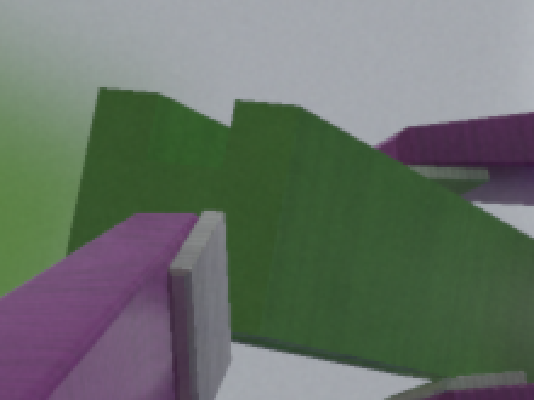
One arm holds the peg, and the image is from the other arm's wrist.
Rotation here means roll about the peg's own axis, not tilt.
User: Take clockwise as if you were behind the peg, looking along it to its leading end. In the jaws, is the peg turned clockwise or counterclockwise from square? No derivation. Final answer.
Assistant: Counterclockwise

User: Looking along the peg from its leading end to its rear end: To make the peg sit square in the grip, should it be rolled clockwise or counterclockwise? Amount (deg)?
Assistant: Counterclockwise, 19.7°
